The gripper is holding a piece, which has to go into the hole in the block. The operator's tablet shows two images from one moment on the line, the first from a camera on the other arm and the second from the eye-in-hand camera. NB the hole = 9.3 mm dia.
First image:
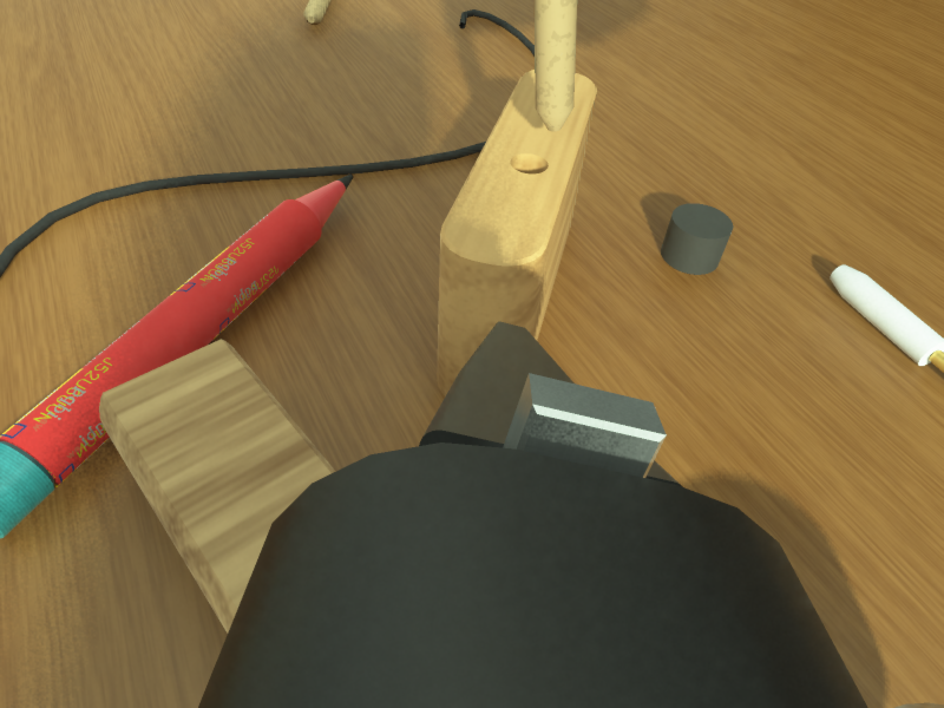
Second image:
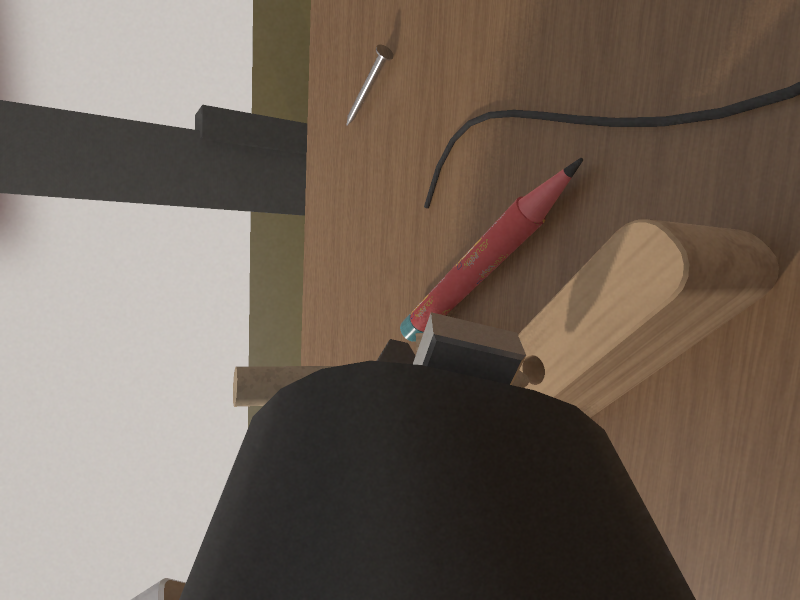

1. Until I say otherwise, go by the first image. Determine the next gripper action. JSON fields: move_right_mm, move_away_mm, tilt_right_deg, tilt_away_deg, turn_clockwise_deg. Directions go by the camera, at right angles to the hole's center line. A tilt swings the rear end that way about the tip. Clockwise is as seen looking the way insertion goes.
{"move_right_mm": -4.7, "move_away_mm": -2.3, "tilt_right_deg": 8, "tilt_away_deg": 1, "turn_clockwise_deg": 0}
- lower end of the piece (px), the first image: (554, 128)
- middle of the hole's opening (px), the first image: (529, 163)
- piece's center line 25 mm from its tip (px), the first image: (555, 16)
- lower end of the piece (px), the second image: (525, 380)
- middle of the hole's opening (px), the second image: (533, 369)
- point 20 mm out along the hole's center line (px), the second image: (484, 376)
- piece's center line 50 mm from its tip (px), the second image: (367, 383)
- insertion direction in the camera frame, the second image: [0.86, -0.02, 0.51]
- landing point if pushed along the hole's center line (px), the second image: (545, 377)
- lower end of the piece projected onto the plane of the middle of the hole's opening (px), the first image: (549, 161)
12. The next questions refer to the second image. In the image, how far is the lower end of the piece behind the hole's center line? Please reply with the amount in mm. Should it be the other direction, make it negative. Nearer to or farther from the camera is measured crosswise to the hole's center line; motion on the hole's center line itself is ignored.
-4.4
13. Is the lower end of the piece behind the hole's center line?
no
